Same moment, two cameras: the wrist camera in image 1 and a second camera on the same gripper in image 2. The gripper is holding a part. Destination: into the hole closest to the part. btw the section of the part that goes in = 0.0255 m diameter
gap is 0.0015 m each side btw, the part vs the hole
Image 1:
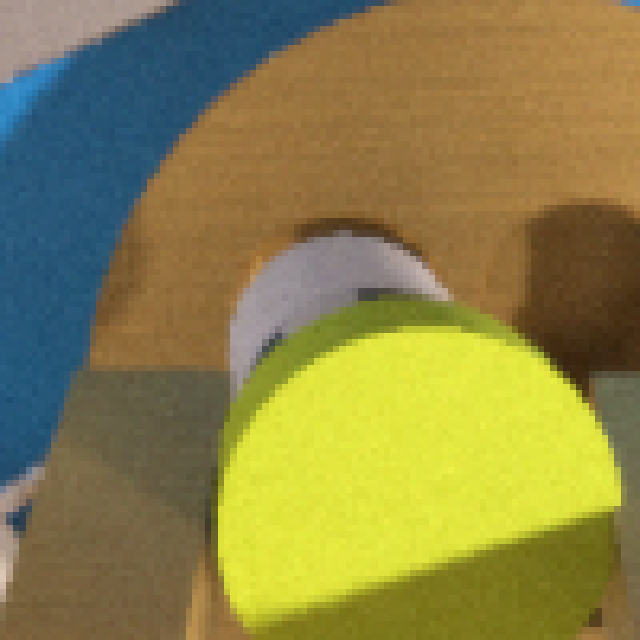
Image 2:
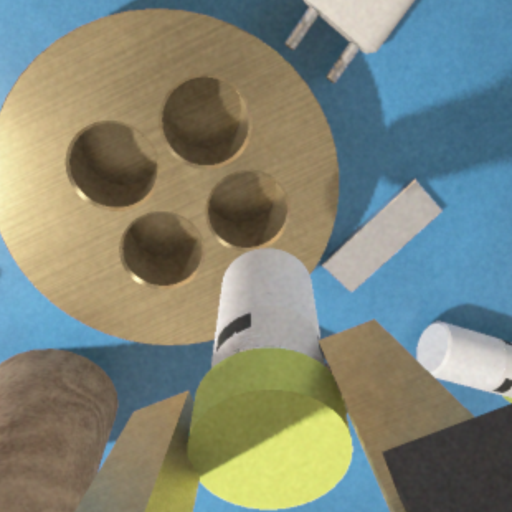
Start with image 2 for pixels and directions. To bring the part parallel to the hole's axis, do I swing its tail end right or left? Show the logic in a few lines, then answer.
Leading end at [266, 287]
50 mm back along its center line: [269, 406]
If it were straight, that would be at [301, 397]
The difference has a component of 33.5 px left
At about 4.87 px/mm, that's 33.5 / 4.87 = 6.9 mm
Its tail end leans asin(6.9 / 50) = 8° that way, so its leading end points right
So: right
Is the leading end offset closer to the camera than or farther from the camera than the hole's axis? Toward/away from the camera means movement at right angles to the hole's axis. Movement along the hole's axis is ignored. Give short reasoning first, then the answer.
Leading end at [266, 287], hole at [248, 212]
Gap along the axis ≈ 46.4 mm
Pushed straight in, it lands at [248, 228]
Its miss has a component of 16.0 px farther from the camera
Scale that way ≈ 2.62 px/mm
Offset = 16.0 / 2.62 = 6.1 mm
So: farther
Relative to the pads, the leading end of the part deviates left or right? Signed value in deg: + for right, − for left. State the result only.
+8
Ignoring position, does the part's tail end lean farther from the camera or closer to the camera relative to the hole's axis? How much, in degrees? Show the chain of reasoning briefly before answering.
If it were straight, the part would be seen about 28° from end-on
It's seen about 29° from end-on
Its tail end leans 29 - 28 = 1° farther from the camera, so its leading end points closer to the camera
So: 1° farther
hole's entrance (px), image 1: [342, 319]
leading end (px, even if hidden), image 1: [343, 347]
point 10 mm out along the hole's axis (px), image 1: [339, 334]
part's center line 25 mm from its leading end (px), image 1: [368, 403]
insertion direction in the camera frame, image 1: [-0.02, -0.27, 0.96]
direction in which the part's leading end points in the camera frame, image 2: [0.00, -0.48, 0.88]
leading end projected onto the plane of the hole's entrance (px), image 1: [357, 277]
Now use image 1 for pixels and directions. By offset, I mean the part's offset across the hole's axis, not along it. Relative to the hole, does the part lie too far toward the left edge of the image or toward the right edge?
It lies too far toward the right edge.
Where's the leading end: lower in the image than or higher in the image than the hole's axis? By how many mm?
5.9 mm higher
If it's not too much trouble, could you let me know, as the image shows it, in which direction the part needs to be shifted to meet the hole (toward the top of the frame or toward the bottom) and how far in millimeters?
Toward the bottom of the frame, 5.9 mm
